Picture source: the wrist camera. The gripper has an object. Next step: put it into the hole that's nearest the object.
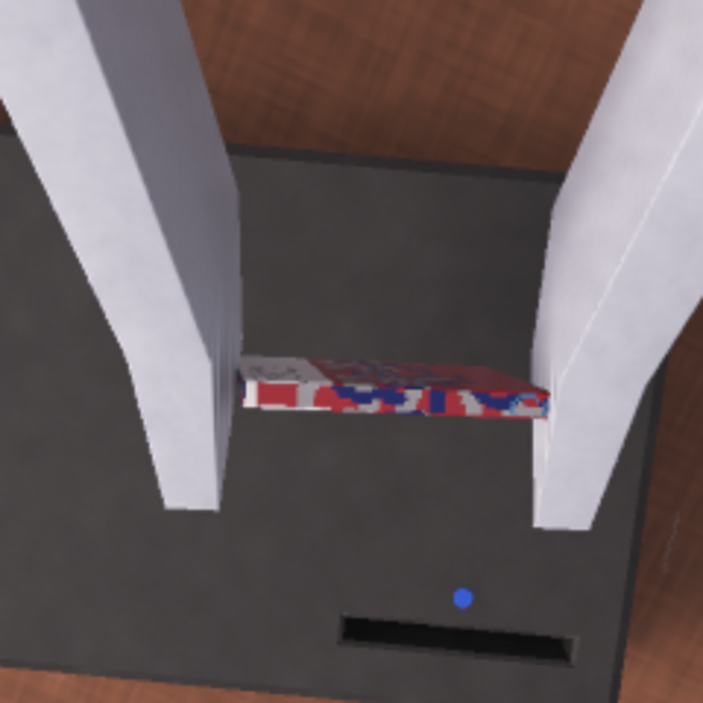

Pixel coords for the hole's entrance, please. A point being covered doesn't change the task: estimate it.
(457, 640)
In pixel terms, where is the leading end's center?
(358, 372)
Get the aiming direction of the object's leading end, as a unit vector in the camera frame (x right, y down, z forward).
[-0.06, -0.29, 0.96]
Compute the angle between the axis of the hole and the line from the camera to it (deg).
12
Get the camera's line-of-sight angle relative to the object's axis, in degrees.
7
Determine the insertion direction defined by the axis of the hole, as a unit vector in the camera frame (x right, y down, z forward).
[0.06, -0.28, 0.96]
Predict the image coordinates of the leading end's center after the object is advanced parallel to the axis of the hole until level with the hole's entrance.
(361, 365)
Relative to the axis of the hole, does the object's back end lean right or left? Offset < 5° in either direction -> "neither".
right
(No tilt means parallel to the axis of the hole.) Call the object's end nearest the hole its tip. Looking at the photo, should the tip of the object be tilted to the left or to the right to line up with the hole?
To the right.
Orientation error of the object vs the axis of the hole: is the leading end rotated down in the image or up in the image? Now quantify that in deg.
1° up
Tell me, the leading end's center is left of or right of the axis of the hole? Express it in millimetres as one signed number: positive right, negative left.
-10.6
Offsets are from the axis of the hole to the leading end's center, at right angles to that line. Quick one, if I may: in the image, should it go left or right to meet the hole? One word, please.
right
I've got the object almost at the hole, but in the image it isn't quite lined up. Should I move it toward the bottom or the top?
bottom
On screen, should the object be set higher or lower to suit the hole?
lower
